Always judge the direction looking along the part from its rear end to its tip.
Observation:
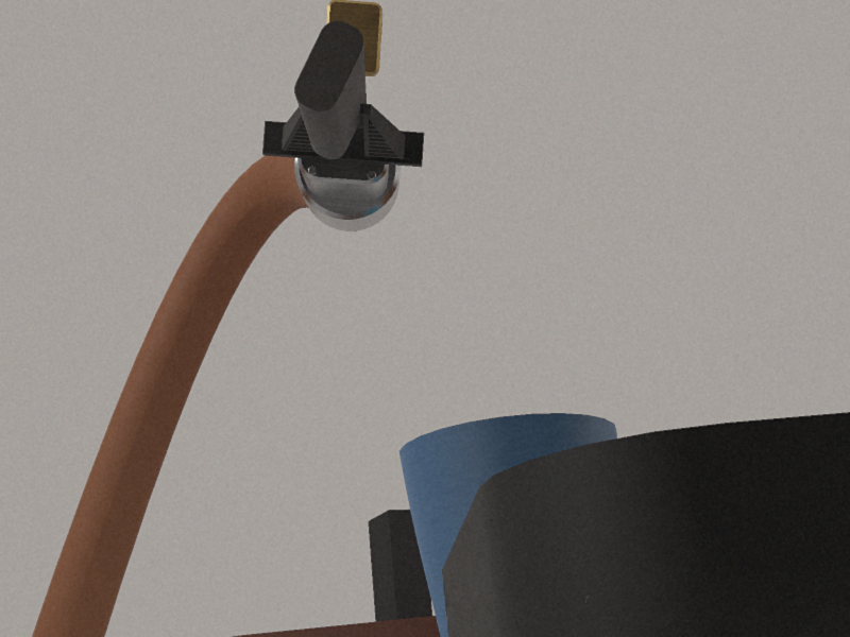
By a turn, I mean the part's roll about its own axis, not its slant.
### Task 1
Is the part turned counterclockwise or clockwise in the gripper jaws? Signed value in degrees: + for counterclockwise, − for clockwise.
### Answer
21.5
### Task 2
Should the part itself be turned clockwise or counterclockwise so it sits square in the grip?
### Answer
Clockwise
